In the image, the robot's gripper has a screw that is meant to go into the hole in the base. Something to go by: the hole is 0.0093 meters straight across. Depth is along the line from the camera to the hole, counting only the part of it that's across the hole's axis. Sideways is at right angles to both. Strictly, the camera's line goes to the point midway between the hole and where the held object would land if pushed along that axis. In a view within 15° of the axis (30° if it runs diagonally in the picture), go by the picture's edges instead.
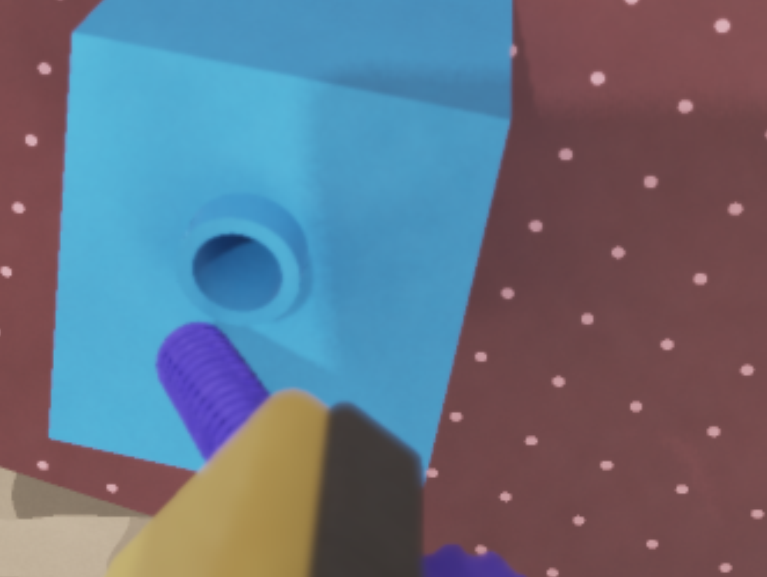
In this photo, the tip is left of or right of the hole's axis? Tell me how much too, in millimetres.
0.9 mm left
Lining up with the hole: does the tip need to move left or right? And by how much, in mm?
0.9 mm right
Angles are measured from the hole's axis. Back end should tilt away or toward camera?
away
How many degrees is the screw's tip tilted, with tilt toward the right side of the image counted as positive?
-24°
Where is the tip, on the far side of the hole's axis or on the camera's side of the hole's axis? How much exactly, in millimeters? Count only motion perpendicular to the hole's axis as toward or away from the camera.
8.9 mm to the far side
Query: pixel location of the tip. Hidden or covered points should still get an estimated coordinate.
(192, 356)
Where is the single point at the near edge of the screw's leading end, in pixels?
(200, 320)
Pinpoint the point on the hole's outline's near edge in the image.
(251, 237)
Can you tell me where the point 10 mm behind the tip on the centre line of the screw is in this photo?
(221, 401)
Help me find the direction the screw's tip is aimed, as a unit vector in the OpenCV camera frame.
[-0.41, -0.14, 0.90]
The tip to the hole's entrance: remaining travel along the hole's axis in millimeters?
3.6 mm
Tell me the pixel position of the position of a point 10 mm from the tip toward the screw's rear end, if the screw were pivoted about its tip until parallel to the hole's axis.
(163, 426)
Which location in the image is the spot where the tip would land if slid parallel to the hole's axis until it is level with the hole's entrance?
(202, 334)
